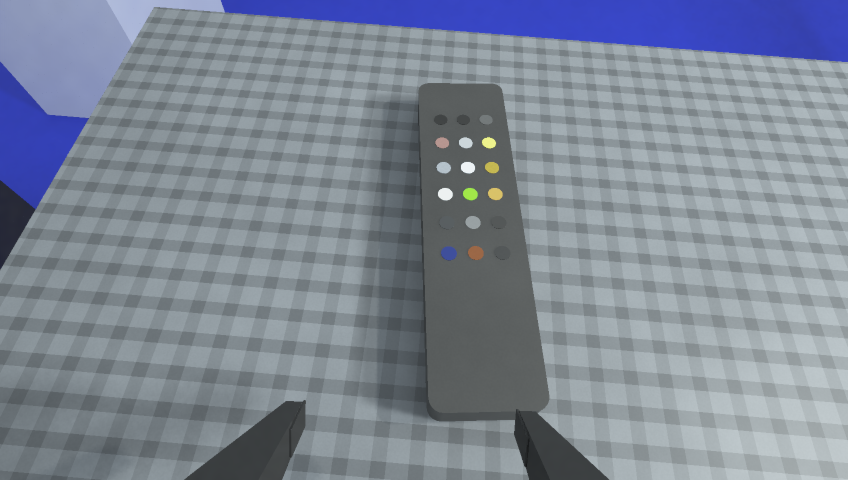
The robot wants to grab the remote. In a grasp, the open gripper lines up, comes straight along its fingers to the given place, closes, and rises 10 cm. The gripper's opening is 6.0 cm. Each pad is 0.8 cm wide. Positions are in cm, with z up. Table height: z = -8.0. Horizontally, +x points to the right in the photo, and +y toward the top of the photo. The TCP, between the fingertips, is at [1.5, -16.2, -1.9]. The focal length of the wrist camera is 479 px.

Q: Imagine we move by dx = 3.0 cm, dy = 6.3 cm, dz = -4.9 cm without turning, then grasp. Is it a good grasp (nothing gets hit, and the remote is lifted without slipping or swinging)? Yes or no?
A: Yes

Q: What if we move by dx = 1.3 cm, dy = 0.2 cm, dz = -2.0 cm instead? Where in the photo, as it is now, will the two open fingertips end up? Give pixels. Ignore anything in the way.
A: [359, 419] and [543, 426]

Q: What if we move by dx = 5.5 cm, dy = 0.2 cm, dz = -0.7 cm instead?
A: [493, 412] and [690, 420]

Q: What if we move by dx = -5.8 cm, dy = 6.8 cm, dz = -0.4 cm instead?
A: [170, 217] and [336, 225]

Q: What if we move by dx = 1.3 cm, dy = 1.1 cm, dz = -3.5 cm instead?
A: [363, 399] and [528, 406]

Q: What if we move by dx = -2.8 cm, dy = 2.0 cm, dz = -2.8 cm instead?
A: [247, 368] and [416, 375]

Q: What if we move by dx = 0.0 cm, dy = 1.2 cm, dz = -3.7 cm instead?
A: [328, 396] and [491, 403]

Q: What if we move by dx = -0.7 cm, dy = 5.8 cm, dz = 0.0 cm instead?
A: [307, 236] and [480, 244]
